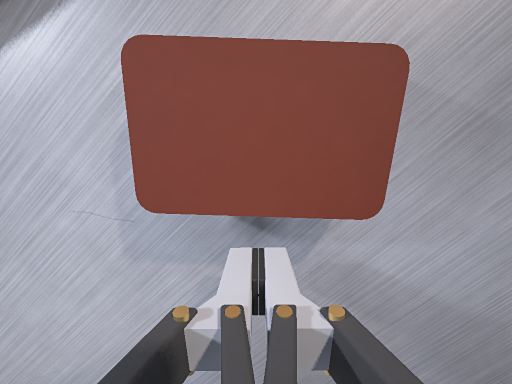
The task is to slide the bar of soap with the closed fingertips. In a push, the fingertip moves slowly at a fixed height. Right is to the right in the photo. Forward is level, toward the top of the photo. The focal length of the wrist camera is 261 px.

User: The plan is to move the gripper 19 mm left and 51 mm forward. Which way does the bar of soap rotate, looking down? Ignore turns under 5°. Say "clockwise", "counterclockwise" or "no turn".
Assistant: clockwise

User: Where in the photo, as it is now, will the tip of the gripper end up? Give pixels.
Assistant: [208, 149]

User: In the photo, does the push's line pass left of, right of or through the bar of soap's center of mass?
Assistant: Left of it
